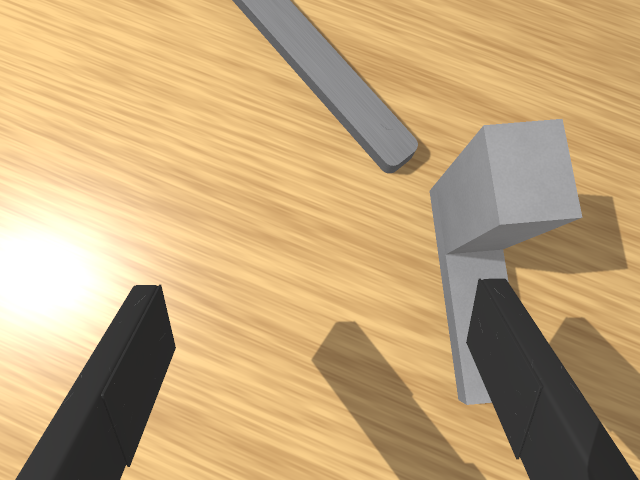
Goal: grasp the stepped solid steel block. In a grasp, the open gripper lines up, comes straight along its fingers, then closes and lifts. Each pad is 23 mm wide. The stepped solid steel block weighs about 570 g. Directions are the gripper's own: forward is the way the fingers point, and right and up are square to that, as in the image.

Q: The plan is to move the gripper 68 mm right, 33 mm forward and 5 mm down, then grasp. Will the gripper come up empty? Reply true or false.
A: true

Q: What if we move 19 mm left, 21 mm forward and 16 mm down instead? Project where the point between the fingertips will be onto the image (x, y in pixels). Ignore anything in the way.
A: (264, 312)

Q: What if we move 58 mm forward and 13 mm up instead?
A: (318, 192)

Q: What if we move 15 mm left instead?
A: (269, 315)

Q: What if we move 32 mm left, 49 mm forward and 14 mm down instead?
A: (240, 264)
